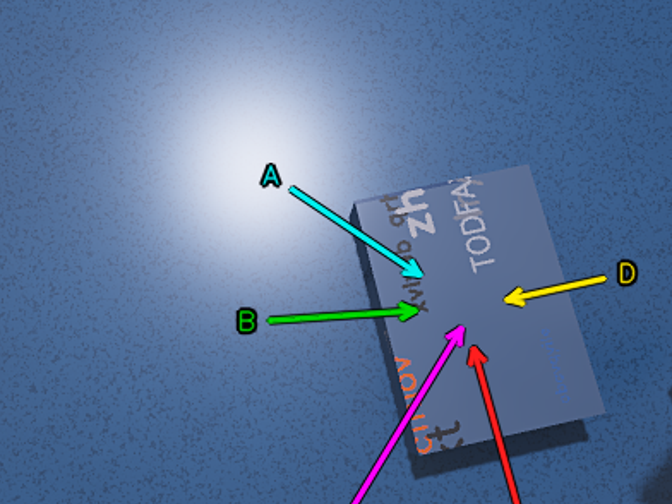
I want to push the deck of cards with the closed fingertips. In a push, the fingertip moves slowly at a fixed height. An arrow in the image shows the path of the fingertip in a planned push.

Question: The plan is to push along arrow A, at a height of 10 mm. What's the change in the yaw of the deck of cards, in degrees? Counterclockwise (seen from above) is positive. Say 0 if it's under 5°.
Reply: -6
